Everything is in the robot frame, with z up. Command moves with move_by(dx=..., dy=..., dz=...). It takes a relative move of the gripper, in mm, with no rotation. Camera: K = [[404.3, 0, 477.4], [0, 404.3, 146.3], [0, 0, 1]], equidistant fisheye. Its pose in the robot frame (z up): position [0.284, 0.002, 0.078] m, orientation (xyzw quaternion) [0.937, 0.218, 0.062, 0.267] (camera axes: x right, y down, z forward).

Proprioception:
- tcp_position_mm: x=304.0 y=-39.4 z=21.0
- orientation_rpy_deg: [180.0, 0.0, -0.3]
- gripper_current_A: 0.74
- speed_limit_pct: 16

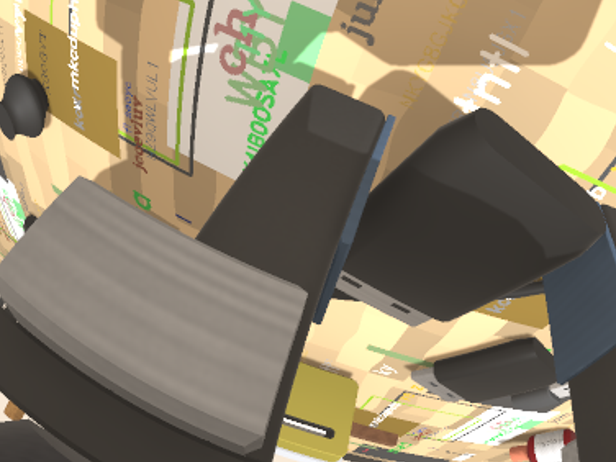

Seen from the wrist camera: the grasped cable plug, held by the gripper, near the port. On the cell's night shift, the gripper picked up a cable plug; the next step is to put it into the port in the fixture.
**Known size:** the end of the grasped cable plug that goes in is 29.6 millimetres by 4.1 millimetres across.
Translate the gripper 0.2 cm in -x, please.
move_by(dx=-2.0, dy=0.0, dz=0.0)
